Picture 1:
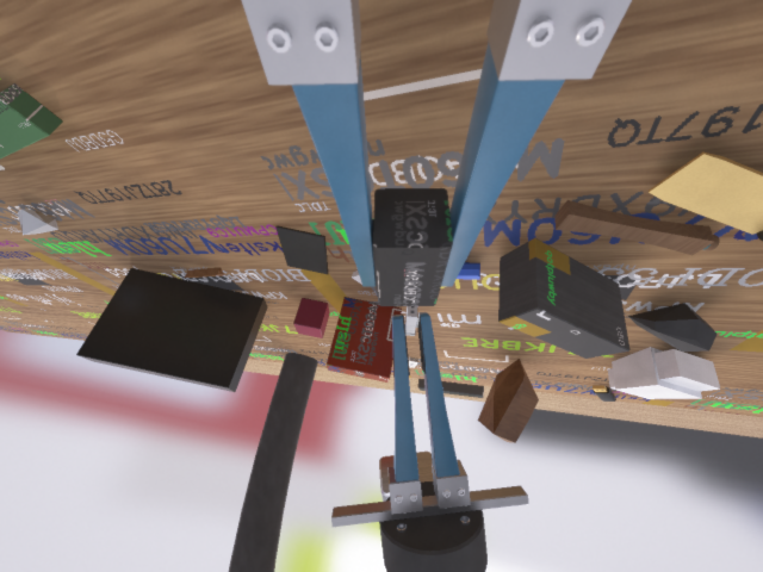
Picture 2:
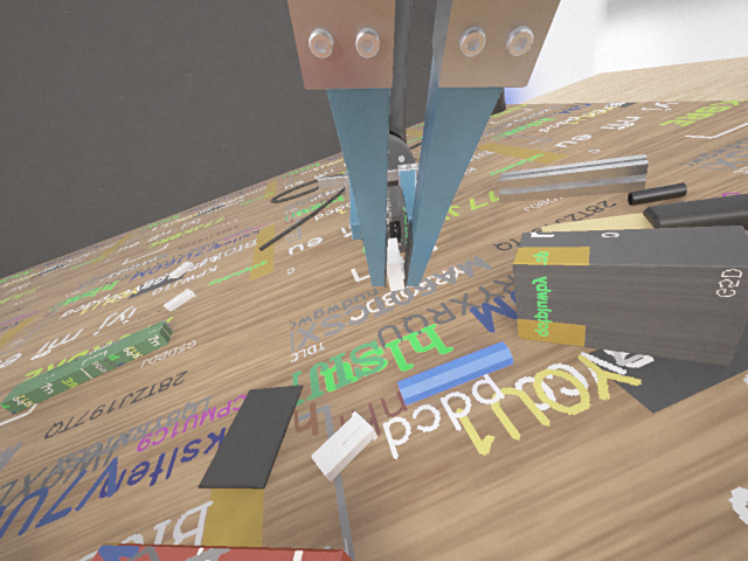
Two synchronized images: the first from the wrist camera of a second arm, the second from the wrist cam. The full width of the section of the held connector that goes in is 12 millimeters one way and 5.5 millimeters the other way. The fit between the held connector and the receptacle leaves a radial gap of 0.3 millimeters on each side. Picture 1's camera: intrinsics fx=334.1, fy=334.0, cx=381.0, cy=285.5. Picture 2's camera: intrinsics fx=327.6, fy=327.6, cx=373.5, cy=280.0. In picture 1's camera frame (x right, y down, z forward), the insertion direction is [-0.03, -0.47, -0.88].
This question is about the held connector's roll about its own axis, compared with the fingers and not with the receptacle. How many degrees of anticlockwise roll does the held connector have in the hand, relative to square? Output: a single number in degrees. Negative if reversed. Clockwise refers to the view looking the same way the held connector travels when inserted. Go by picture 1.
11
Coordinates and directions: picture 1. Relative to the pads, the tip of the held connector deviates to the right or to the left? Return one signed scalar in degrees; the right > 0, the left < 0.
0
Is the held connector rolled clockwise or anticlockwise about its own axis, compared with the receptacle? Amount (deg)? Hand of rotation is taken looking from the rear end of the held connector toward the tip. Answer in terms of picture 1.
anticlockwise, 5°
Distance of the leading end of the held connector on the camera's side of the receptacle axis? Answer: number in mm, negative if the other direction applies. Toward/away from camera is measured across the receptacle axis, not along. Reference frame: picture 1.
0.8
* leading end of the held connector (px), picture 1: (412, 306)
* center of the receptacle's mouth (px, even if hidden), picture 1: (420, 286)
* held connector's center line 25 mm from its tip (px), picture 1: (410, 324)
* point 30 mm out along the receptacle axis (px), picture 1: (415, 312)
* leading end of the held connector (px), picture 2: (392, 249)
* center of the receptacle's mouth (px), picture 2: (395, 231)
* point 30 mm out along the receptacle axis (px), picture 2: (398, 258)
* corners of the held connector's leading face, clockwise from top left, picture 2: (385, 239), (396, 237), (400, 259), (389, 261)
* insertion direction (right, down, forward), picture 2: [0.01, -0.54, 0.84]
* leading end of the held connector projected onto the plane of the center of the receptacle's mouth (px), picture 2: (391, 231)
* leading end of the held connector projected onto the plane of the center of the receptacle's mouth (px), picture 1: (415, 287)
